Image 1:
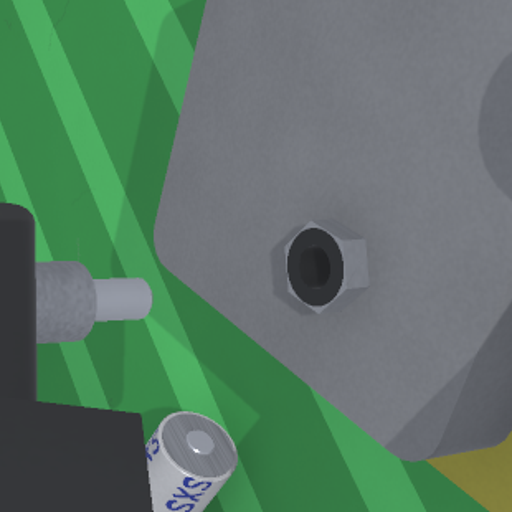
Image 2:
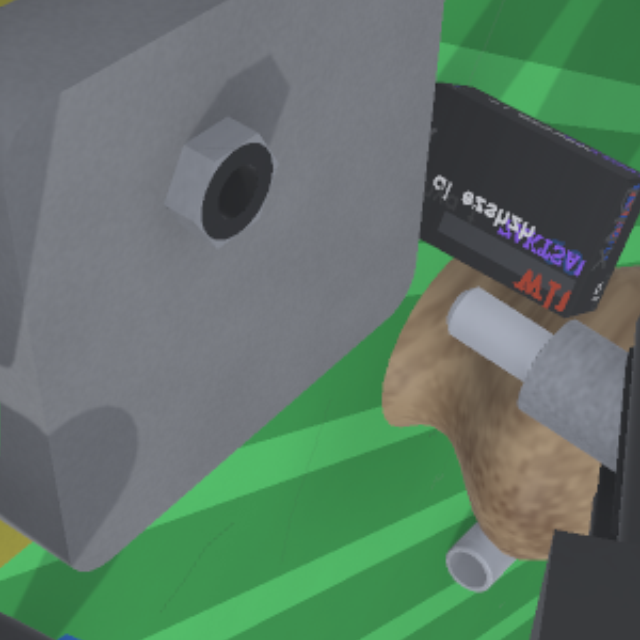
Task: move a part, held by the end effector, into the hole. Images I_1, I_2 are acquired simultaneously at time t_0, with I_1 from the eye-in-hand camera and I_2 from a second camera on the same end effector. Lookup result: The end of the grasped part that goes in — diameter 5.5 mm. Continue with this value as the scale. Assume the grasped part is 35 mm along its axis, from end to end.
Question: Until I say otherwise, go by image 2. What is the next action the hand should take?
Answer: Tilt the part's back end 3.5° toward the top of the picture and 2.2° to the near side, pivoting on its leading end. Shift the part 0.8 mm toward the bottom of the picture and 1.8 mm to the far side. Then guide it straight in.

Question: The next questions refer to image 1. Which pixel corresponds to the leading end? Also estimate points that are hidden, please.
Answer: [144, 298]

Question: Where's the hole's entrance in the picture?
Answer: [314, 267]

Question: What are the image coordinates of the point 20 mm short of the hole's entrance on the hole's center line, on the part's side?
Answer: [198, 278]

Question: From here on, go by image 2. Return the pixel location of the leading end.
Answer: [458, 306]

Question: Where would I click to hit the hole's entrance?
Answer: [237, 191]

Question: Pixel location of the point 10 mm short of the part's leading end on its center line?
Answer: [540, 359]

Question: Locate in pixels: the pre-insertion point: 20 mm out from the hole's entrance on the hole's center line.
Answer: [390, 277]

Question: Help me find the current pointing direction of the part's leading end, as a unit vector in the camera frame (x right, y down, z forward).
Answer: [-0.82, -0.54, 0.20]

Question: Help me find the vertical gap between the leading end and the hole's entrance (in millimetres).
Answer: 28.7

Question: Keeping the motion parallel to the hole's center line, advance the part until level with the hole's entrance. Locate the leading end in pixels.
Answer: [233, 180]

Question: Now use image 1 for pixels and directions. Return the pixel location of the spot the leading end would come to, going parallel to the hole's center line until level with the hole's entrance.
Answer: [314, 280]
